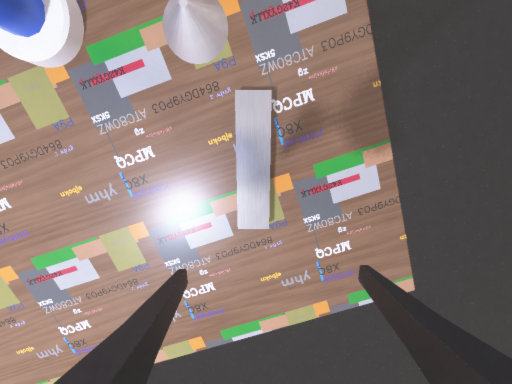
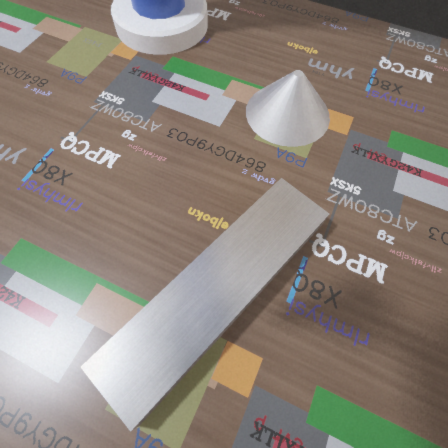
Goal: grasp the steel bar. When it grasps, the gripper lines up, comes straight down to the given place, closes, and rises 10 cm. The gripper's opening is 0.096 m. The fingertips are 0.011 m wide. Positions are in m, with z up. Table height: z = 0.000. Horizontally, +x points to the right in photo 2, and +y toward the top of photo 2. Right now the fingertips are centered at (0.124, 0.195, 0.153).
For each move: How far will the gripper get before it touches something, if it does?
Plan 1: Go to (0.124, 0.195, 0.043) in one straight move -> All the way
